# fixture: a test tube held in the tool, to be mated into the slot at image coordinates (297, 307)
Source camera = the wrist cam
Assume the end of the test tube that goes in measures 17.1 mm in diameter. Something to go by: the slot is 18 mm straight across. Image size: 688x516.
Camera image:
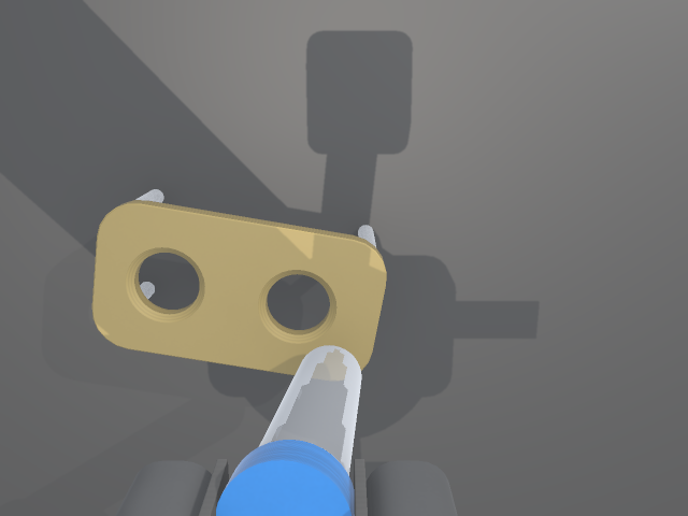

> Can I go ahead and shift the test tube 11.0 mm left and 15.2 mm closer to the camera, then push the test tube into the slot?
Not yet. Swing the test tube's back end 5° right and 10° farther from the camera, pivoting on its tip. Then make that move, and guide it straight in.
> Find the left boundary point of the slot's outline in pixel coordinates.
x=265, y=303
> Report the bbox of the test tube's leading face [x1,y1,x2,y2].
[301, 347, 358, 403]
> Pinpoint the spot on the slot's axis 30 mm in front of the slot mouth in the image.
x=288, y=352
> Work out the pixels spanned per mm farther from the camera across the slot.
3.4
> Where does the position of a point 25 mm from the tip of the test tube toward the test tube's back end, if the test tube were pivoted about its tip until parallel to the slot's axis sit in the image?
x=327, y=424
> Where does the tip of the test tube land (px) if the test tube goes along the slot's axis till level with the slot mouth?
x=330, y=362
